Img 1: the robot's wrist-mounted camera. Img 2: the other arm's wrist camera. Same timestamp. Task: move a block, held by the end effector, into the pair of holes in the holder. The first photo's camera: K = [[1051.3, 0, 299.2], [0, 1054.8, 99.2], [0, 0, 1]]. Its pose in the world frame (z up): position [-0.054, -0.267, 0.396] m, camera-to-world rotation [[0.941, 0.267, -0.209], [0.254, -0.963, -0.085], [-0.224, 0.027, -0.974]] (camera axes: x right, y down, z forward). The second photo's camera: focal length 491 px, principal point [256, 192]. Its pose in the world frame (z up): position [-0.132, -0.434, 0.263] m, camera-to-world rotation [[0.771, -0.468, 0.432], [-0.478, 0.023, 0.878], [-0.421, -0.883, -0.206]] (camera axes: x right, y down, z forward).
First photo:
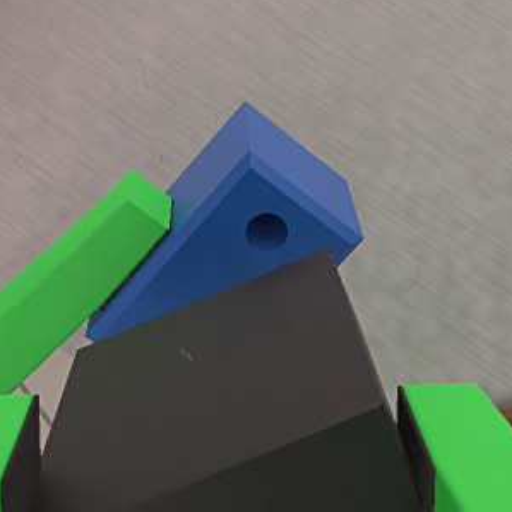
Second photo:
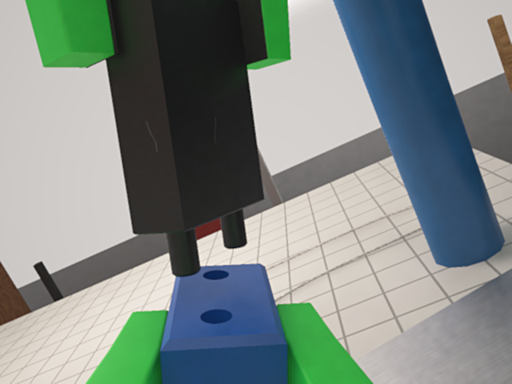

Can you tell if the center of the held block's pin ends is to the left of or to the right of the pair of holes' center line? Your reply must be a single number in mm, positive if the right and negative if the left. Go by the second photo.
-0.3
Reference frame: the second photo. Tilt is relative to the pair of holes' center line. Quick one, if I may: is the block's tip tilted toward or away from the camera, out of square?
Toward
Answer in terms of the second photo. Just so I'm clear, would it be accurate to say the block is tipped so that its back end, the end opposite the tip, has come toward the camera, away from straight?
No
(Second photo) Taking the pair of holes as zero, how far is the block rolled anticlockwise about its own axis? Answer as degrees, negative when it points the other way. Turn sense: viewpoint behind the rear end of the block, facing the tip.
-28
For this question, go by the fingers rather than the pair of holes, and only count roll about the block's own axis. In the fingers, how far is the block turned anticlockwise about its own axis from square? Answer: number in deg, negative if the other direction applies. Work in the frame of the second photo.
22
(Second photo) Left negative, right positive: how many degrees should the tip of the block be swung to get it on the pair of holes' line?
-6°
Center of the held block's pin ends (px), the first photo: [219, 309]
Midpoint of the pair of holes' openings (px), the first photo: [220, 284]
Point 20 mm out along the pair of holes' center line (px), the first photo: [220, 344]
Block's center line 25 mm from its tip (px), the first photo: [219, 370]
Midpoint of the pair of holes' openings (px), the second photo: [216, 293]
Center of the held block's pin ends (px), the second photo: [213, 258]
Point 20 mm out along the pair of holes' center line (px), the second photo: [213, 218]
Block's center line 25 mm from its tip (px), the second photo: [199, 161]
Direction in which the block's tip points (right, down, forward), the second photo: [0.13, 0.99, 0.10]
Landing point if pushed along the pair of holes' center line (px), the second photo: [214, 293]
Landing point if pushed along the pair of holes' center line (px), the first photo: [218, 283]
